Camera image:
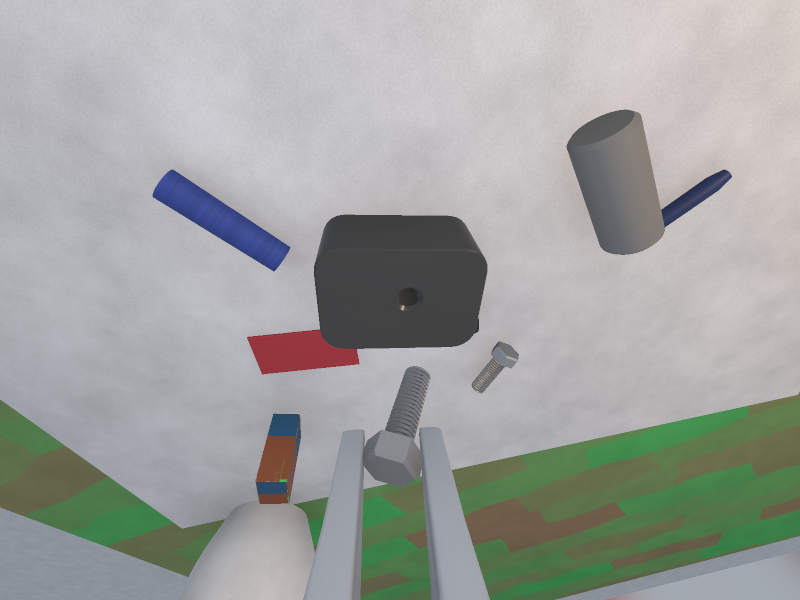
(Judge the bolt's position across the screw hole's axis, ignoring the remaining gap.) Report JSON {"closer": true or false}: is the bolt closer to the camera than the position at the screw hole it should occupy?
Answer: {"closer": false}
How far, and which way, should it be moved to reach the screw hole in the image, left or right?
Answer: 1.2 mm right
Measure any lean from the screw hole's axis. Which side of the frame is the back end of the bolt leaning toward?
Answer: Left
